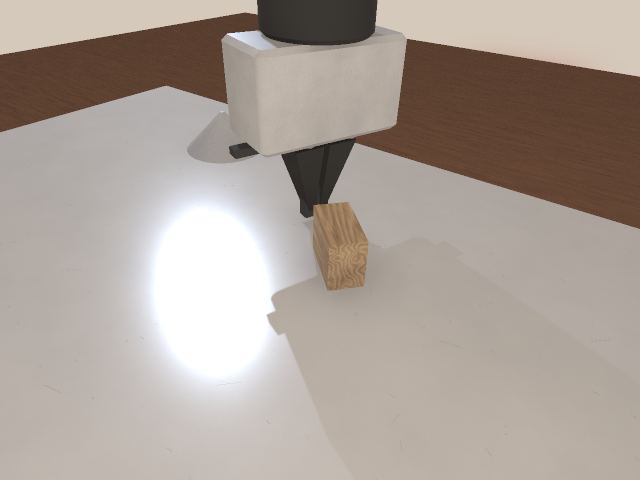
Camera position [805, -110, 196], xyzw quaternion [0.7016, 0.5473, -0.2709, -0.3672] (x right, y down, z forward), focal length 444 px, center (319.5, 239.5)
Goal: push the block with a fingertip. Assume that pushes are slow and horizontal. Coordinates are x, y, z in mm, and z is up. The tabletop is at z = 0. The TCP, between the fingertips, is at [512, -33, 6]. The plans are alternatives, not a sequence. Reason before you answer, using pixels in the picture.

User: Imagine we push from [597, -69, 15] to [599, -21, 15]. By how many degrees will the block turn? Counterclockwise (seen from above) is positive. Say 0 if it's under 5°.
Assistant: Center of mass: [338, 244]
Path: [291, 277] to [366, 268]
Looking along the push, its line passes 24 mm right of the center of mass.
Pushing on the right turns it counterclockwise.
Answer: 59

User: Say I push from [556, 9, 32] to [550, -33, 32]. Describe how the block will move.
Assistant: Center of mass: [338, 244]
Path: [386, 206] to [328, 209]
Looking along the push, its line passes 24 mm right of the center of mass.
Pushing on the right turns it counterclockwise.
Answer: It slides, and turns counterclockwise by about 40° (seen from above).
